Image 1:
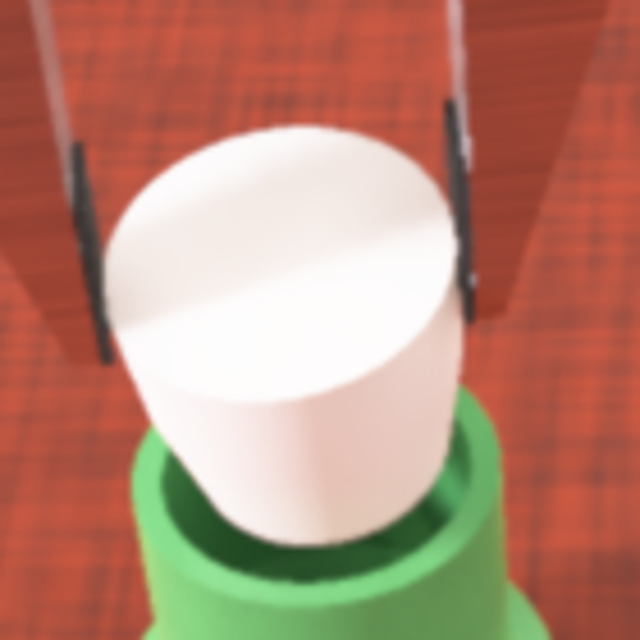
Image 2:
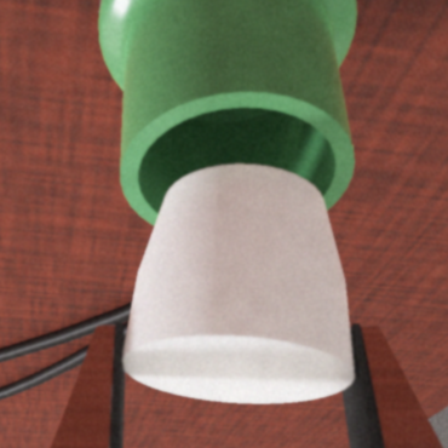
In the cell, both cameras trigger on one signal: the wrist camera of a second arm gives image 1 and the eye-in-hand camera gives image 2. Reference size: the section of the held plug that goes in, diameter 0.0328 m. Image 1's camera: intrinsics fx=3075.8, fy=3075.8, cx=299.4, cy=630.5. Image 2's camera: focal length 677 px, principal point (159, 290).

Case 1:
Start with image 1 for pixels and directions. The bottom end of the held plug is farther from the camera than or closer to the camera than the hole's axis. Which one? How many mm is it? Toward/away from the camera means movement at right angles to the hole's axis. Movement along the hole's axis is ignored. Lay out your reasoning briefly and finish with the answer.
Image 1: leading end at (323, 441), hole at (316, 470)
Image 2: leading end at (243, 208), hole at (235, 178)
Let g be the gap along the axis, d the offset away from image 1's camera, and s the offset to the right in image 1
s ≈ 1.1 mm
In image 1 it looks 2.8 mm out along the axis: 0.71 g + 0.7 d = 2.8
In image 2 it looks 5.0 mm out along the axis: 0.78 g - 0.62 d + 0.09 s = 5.0
Solving: g = 5.2 mm, d = -1.3 mm
Answer: 1.3 mm closer

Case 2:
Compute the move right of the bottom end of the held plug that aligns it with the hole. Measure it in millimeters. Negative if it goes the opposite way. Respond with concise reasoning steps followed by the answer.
Leading end at (323, 441), hole at (316, 470)
Gap along the axis ≈ 5.3 mm
Pushed straight in, it lands at (327, 477)
Its miss has a component of 10.7 px right
Scale that way ≈ 9.41 px/mm
Offset = 10.7 / 9.41 = 1.1 mm
Answer: -1.1

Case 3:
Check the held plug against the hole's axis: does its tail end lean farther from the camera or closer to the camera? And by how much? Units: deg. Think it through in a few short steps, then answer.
If it were straight, the held plug would be seen about 46° from end-on
It's seen about 39° from end-on
Its tail end leans 46 - 39 = 7° closer to the camera, so its leading end points farther from the camera
Answer: 7 deg closer

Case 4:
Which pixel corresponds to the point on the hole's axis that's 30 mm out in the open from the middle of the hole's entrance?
(291, 255)

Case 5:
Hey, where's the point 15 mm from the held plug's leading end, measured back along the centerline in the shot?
(300, 350)

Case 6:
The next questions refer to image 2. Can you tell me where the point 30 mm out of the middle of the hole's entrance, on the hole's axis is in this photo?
(246, 337)

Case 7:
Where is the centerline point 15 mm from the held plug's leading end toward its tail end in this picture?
(239, 290)

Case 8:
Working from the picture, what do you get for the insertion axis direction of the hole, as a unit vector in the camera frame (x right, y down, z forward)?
[0.00, -0.87, 0.50]

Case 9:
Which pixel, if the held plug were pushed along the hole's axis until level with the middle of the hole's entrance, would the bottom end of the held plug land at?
(241, 183)

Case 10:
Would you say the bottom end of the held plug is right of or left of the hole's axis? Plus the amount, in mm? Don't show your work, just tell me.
0.9 mm right
